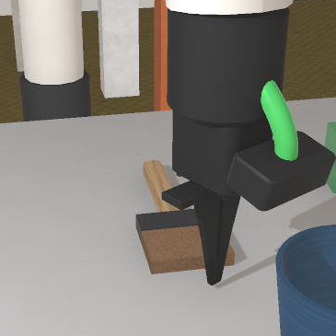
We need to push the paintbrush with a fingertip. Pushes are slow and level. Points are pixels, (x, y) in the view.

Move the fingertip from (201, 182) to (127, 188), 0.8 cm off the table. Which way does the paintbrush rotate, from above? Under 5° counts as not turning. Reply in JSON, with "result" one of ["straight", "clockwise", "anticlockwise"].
{"result": "anticlockwise"}
